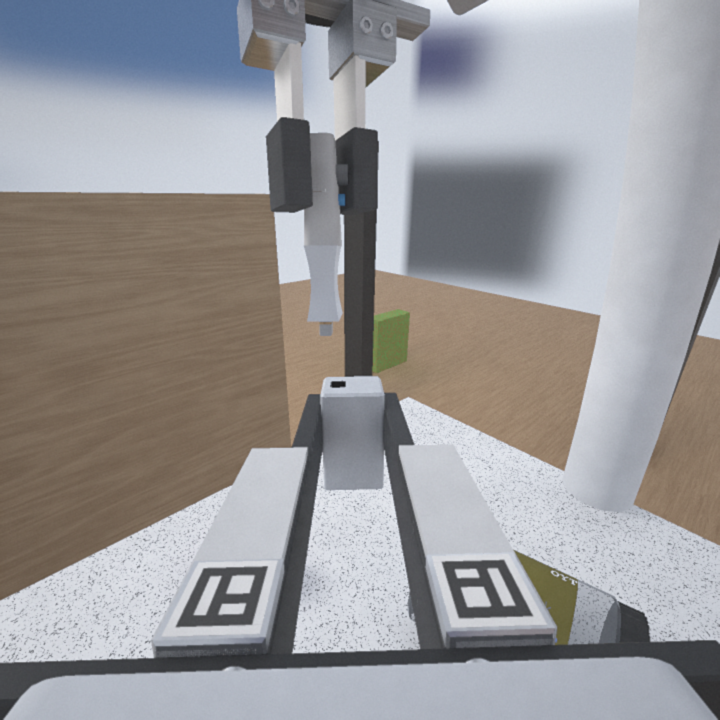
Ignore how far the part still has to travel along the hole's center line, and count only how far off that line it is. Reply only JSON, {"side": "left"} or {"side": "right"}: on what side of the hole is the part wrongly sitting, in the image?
{"side": "left"}

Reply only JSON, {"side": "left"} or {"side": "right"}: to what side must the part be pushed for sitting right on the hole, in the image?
{"side": "right"}
